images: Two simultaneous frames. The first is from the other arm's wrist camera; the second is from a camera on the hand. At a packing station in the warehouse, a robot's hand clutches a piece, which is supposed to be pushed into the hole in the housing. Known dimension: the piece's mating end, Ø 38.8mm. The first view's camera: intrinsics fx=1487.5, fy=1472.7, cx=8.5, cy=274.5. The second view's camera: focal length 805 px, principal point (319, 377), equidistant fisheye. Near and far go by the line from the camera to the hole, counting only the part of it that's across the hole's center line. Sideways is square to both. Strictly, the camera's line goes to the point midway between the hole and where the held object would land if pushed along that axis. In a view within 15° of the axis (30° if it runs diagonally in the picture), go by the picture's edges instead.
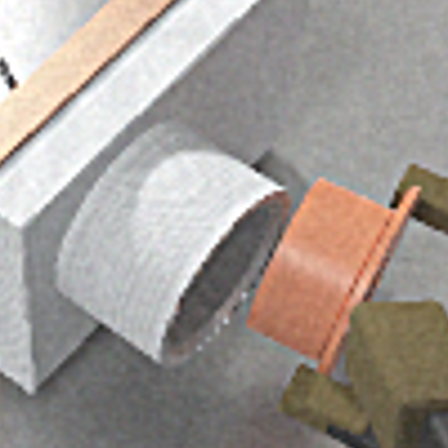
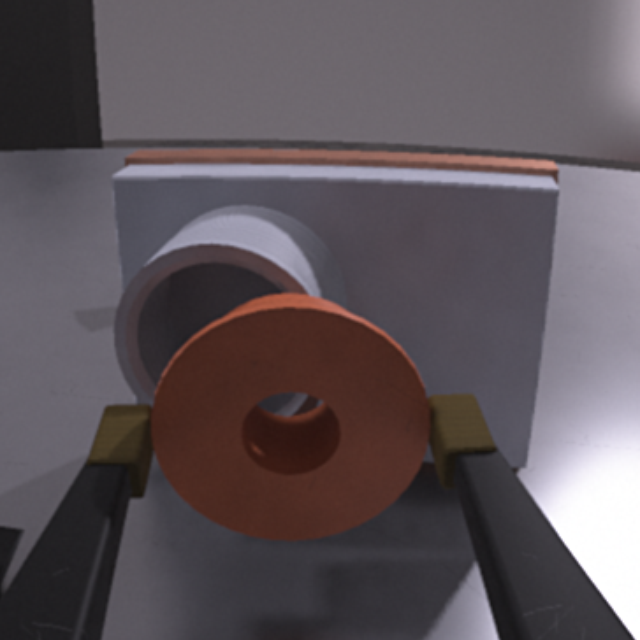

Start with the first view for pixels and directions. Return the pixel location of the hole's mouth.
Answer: (226, 280)
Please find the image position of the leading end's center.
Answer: (285, 253)
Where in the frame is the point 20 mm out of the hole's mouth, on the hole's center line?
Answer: (298, 328)
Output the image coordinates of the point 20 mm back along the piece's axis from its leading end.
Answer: (364, 291)
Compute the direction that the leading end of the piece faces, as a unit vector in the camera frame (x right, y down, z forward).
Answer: [-0.86, -0.44, 0.26]
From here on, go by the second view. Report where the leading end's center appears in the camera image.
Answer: (289, 378)
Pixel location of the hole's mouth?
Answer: (218, 350)
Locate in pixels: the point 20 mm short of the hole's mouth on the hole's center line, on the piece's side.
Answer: (193, 394)
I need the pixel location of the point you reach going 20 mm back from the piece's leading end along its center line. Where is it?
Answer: (290, 431)
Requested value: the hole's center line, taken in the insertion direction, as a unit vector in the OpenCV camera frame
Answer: [0.14, -0.45, 0.88]
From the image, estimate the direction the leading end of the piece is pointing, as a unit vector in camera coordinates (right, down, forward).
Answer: [-0.05, -0.50, 0.87]
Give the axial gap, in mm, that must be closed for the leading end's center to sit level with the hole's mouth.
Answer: 5.1 mm
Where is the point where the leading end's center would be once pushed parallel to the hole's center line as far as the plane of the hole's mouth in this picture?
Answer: (293, 368)
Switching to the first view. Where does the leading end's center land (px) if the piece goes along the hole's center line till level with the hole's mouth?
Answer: (267, 241)
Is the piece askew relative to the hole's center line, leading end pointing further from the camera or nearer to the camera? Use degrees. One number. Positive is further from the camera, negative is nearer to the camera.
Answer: -8
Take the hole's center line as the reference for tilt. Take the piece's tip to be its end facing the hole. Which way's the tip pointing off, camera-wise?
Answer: Toward the camera.
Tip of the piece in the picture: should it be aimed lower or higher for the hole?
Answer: higher
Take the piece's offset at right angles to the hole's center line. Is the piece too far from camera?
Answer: Yes
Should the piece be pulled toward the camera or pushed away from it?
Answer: pulled
